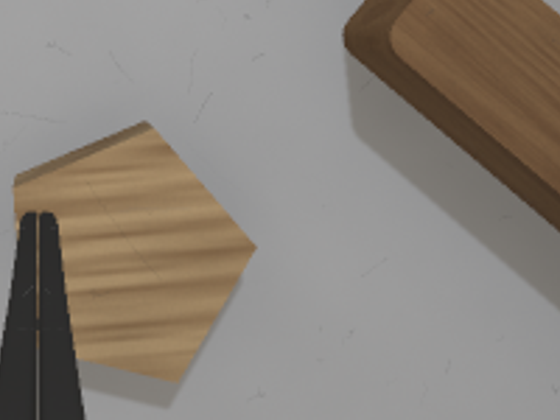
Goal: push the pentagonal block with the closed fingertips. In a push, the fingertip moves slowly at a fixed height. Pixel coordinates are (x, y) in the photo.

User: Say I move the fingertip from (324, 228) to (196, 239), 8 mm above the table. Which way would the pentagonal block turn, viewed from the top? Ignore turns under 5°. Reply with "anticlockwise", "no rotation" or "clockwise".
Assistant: no rotation
